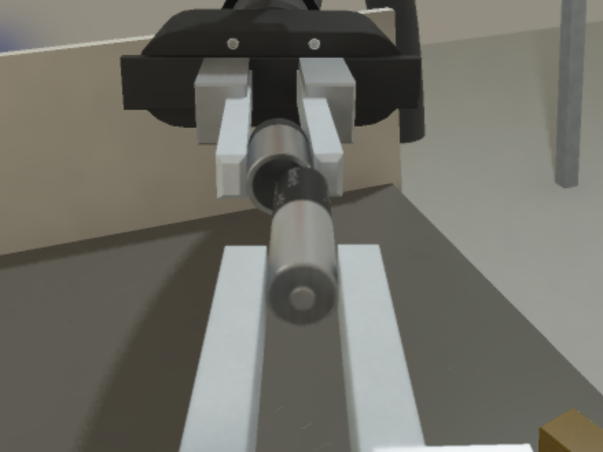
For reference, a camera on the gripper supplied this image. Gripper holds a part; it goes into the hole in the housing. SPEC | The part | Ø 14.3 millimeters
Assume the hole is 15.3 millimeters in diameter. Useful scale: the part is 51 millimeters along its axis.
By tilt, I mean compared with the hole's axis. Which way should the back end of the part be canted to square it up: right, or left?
It should be canted right.
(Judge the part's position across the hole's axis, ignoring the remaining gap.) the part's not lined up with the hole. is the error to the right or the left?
to the right
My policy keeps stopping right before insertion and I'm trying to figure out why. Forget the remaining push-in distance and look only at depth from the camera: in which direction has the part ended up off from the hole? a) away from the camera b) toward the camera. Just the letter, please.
a
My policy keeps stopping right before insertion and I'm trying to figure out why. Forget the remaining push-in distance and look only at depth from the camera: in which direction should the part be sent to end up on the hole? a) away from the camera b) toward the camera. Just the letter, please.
b
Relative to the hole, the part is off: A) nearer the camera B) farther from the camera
B
